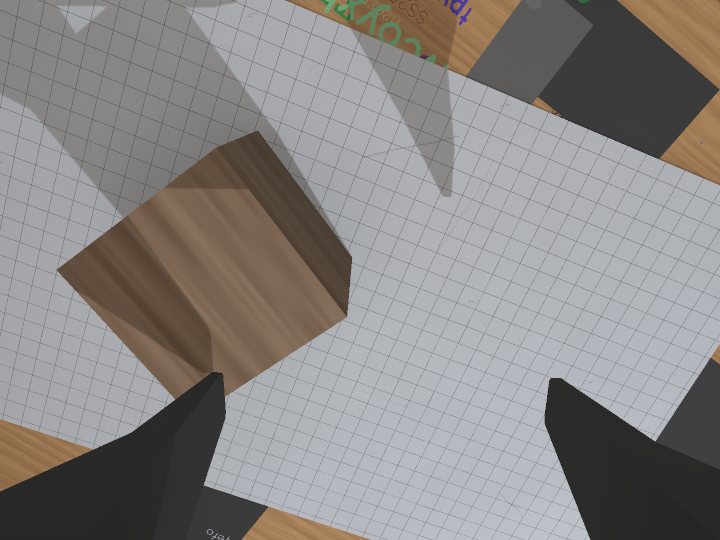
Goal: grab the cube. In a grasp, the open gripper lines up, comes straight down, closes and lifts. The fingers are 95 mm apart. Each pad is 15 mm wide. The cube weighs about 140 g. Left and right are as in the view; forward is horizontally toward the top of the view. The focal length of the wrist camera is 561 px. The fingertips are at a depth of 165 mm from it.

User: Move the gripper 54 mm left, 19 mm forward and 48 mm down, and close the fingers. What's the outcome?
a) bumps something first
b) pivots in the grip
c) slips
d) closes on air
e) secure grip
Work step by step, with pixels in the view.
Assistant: Open fingertips: [104, 280] and [363, 284]
Their height above the table: 24 mm
Way in: clear.
The fingers overlap it by 37 mm from their tips.
Width at the pads: 83 mm
Once gripped, the pads press on it about 10° from head-on.
Weight: about 140 g
Center of mass: [227, 262], 11 mm horizontally from the middle of where it's gripped
The pads can hold that.
Answer: e

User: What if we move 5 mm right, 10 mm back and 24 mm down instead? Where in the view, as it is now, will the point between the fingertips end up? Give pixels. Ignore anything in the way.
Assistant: [397, 385]

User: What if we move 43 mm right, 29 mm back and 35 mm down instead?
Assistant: [498, 417]

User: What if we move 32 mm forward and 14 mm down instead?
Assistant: [385, 279]

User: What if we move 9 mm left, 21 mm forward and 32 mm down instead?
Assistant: [355, 291]

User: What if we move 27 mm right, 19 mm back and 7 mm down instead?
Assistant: [468, 438]

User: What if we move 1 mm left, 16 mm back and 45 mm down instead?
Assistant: [377, 371]

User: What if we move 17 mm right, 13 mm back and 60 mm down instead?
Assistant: [423, 346]
